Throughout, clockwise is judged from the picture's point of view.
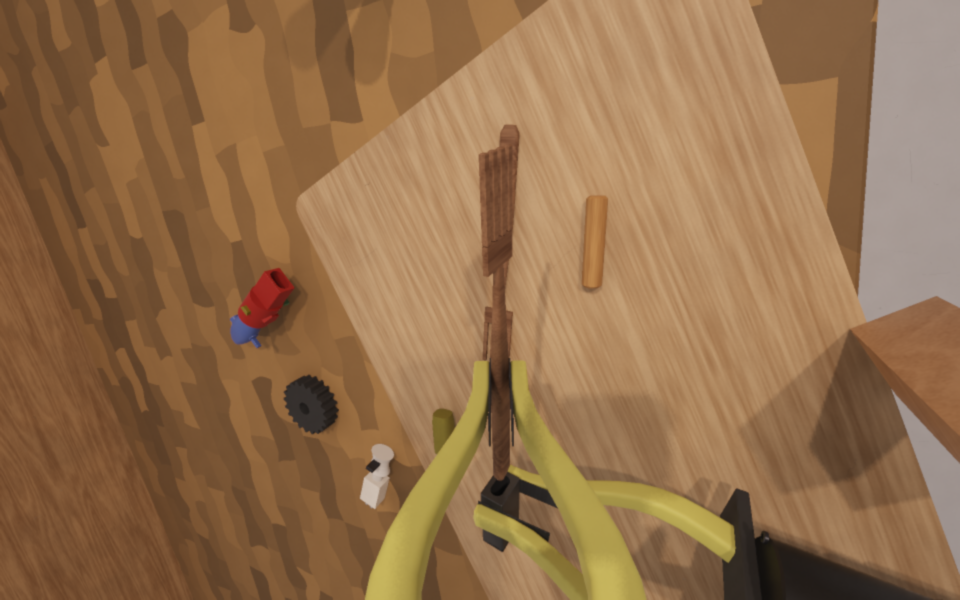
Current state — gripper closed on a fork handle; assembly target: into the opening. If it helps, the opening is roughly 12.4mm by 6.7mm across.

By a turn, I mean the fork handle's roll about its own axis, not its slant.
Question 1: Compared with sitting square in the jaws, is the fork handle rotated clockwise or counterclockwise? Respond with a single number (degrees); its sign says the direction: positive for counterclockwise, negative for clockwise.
-27

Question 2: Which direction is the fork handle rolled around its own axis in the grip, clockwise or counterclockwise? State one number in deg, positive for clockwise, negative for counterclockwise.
27
